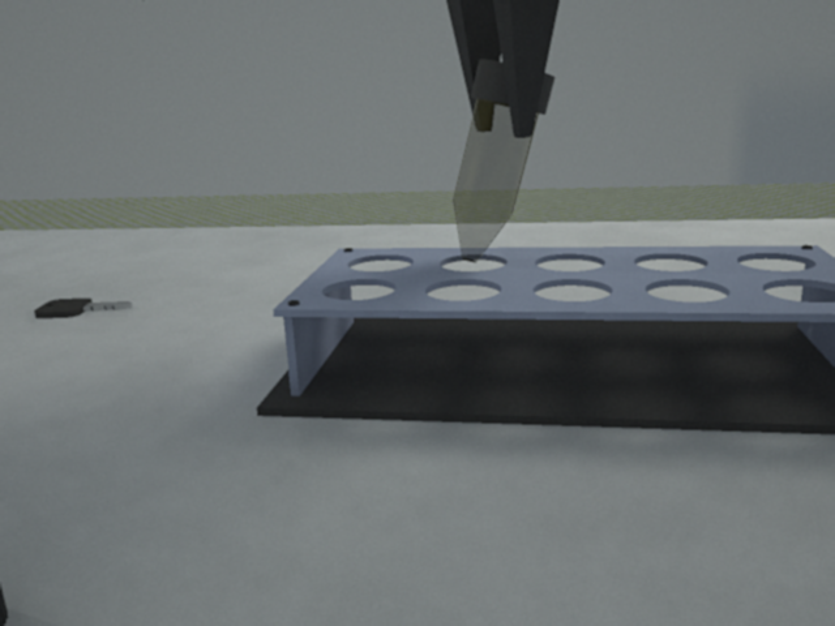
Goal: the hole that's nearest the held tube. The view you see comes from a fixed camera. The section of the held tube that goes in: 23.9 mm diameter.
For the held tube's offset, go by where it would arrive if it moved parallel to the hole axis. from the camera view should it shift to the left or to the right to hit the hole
to the right
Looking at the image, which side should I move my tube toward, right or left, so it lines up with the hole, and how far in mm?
Right, 2 mm
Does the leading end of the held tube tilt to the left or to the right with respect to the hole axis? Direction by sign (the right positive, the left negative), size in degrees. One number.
-15
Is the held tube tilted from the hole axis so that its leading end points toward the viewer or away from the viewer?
toward
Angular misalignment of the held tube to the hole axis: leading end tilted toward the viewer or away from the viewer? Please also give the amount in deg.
toward, 5°
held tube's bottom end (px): (469, 260)
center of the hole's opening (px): (473, 262)
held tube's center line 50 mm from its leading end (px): (501, 132)
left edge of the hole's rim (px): (439, 263)
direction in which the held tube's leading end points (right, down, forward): [-0.22, 0.95, 0.24]
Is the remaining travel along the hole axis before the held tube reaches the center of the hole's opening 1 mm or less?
yes
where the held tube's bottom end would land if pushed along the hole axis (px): (469, 262)
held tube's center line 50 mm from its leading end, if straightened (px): (466, 129)
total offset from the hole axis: 2 mm
